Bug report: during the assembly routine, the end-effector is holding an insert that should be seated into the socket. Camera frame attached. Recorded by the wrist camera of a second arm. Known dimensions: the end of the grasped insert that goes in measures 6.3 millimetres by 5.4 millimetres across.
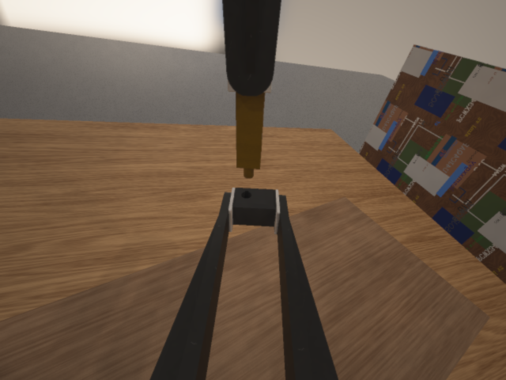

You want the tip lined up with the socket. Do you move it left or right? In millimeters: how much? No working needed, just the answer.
1 mm left

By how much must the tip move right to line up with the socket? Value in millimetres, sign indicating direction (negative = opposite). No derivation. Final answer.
-1

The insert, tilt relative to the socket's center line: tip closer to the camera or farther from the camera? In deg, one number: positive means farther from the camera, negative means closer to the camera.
0
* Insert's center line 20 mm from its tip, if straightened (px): (249, 141)
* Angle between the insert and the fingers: 0 degrees
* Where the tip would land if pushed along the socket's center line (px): (248, 198)
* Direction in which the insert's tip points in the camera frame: [-0.03, 0.77, 0.63]
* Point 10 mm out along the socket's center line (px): (246, 181)
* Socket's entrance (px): (246, 195)
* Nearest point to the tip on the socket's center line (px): (246, 172)
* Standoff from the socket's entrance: 16 mm

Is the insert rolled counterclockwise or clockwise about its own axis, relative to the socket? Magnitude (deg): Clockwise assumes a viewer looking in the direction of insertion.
Unclear from this view: somewhere between 18 degrees clockwise and 15 degrees counterclockwise. I'd look again from closer, or from another side.
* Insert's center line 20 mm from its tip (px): (249, 141)
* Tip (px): (248, 175)
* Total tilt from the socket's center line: 0 degrees
